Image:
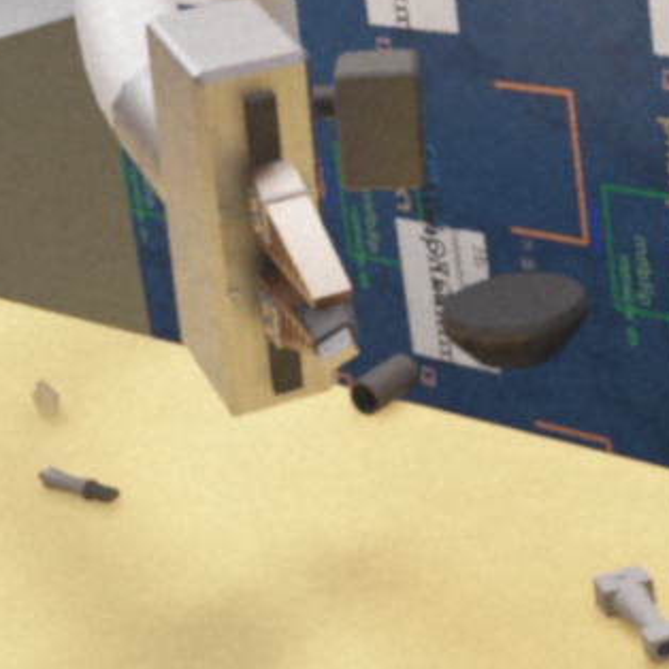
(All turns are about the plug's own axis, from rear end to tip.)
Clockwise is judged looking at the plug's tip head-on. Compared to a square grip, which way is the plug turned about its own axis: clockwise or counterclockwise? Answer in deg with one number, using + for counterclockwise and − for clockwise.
28.4
